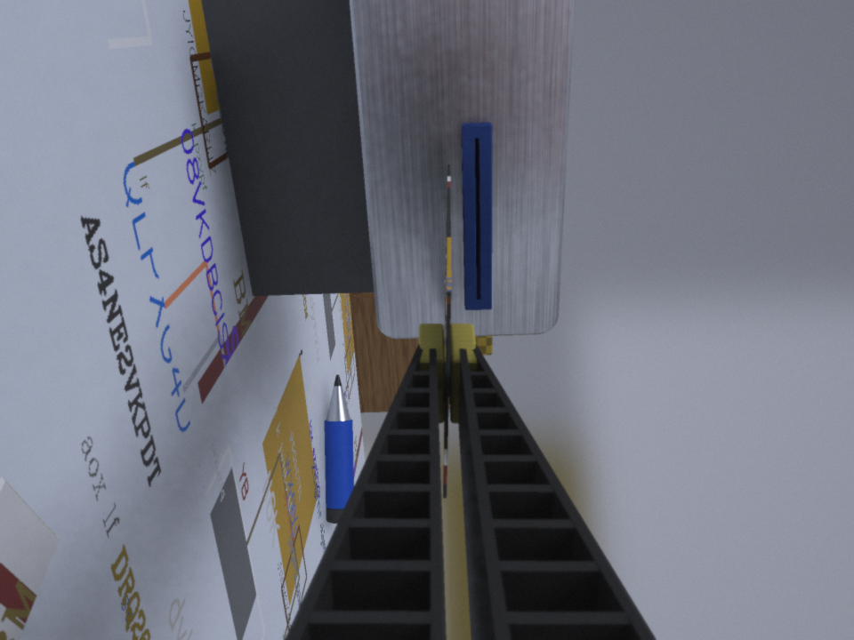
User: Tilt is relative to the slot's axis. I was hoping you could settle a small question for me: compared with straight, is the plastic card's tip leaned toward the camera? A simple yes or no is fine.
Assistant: Yes
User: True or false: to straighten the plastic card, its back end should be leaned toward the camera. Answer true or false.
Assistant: true
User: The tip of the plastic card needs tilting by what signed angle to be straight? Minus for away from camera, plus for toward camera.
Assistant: -2°
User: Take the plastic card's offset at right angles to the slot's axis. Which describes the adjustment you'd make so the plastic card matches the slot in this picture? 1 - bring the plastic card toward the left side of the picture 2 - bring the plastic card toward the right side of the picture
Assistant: 2
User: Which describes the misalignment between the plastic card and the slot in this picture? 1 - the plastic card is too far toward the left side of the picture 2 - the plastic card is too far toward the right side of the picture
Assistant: 1
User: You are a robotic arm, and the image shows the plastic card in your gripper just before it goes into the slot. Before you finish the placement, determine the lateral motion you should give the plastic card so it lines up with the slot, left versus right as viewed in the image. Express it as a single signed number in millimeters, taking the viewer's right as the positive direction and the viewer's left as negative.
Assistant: +10.5 mm
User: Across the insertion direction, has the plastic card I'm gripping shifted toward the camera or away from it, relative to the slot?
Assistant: It has shifted away from the camera.
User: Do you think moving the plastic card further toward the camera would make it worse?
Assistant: No
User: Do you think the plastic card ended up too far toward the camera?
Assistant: No
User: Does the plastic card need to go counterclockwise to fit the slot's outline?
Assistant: Yes
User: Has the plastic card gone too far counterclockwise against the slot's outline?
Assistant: No
